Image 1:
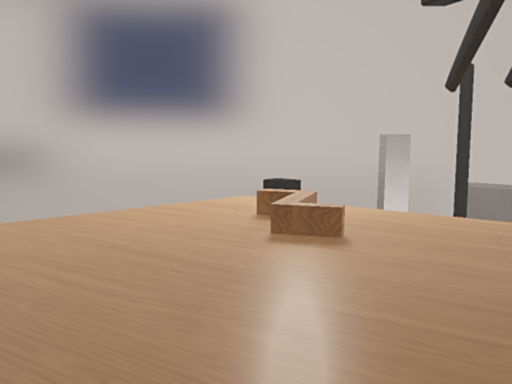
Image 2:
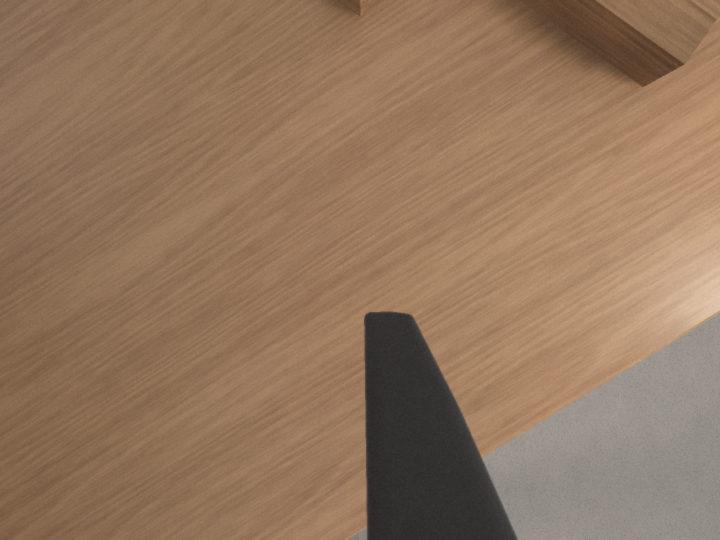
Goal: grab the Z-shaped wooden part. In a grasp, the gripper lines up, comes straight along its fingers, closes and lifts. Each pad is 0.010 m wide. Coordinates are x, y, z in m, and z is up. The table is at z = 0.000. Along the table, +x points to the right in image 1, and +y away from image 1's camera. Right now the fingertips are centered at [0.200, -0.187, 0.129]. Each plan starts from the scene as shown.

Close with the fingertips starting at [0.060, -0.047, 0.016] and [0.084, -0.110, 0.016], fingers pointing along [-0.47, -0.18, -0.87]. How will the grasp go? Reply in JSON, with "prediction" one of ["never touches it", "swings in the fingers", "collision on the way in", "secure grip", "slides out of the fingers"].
{"prediction": "slides out of the fingers"}

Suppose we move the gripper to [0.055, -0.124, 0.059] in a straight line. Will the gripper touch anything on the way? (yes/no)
no

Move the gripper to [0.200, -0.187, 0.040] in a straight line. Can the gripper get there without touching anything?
Yes.
